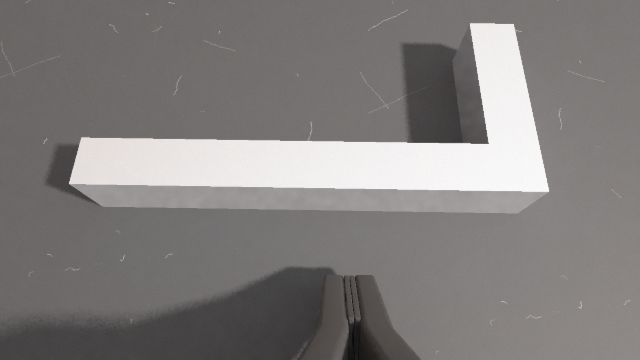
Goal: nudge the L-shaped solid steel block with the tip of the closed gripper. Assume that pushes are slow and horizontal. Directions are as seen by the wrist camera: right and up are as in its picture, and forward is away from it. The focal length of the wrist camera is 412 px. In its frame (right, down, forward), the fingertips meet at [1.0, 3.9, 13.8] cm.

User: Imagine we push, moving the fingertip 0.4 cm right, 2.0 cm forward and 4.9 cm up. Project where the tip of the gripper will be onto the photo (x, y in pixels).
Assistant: [355, 153]

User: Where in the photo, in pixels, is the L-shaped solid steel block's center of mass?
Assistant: [358, 155]

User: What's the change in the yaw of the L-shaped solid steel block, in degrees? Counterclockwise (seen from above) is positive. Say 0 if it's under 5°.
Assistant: 0
